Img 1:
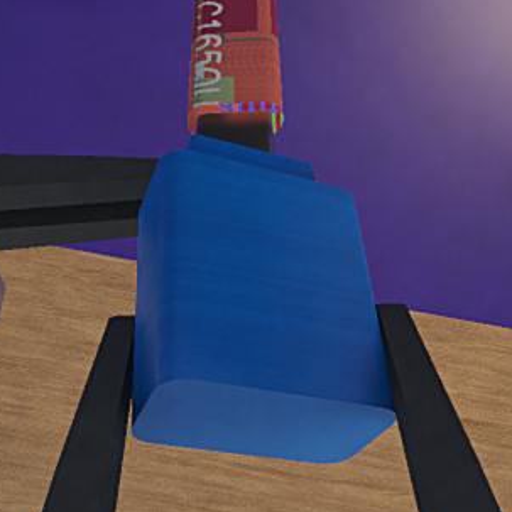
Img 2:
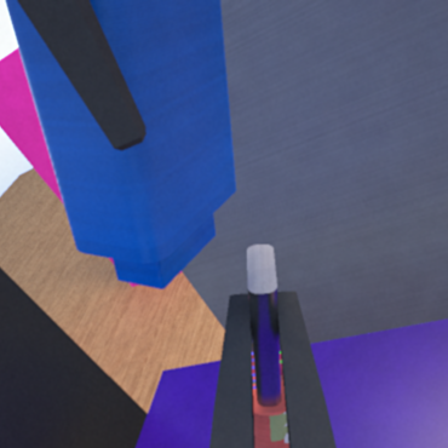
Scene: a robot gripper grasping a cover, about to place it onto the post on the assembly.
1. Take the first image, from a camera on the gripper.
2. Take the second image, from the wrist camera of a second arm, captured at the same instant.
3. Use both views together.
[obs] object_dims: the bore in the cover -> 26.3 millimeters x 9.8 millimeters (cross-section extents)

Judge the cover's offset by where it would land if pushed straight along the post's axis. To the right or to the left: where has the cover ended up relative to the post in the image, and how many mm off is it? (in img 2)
To the left, 26 mm
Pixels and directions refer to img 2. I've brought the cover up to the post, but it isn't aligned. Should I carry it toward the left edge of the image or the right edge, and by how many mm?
The right edge, 26 mm
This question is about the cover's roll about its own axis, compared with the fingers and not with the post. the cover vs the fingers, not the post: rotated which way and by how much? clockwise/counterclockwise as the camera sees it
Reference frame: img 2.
clockwise, 24°
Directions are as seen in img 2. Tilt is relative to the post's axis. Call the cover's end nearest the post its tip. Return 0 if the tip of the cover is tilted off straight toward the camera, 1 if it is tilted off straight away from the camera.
0
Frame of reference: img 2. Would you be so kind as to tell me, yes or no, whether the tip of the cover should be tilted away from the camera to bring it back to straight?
Yes
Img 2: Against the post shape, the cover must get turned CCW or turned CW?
CCW
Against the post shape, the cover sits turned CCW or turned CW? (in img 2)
CW
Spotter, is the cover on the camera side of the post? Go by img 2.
No
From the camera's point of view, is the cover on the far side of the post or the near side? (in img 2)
The far side
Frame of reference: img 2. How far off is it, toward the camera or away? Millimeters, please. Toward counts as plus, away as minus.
-6 mm
